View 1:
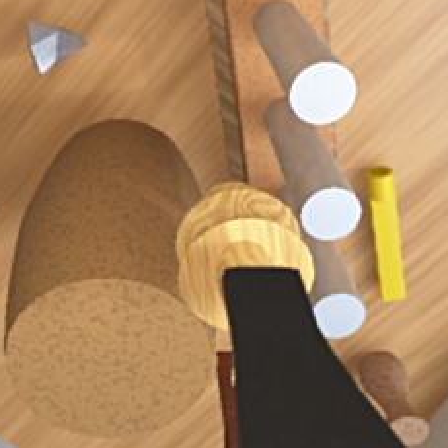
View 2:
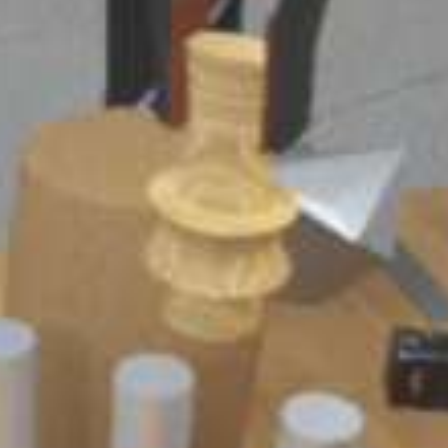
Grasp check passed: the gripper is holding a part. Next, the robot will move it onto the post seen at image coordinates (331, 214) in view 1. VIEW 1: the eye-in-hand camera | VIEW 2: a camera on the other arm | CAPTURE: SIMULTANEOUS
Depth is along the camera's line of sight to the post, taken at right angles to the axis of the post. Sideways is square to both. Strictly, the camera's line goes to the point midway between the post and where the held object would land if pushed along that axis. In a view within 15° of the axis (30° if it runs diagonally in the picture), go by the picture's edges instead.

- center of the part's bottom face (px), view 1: [232, 217]
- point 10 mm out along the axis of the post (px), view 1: [340, 234]
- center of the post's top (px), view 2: [154, 375]
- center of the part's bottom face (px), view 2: [211, 314]
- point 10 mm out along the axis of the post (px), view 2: [156, 332]
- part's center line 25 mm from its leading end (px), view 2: [222, 209]
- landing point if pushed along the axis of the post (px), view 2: [211, 316]
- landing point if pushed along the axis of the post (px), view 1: [231, 216]
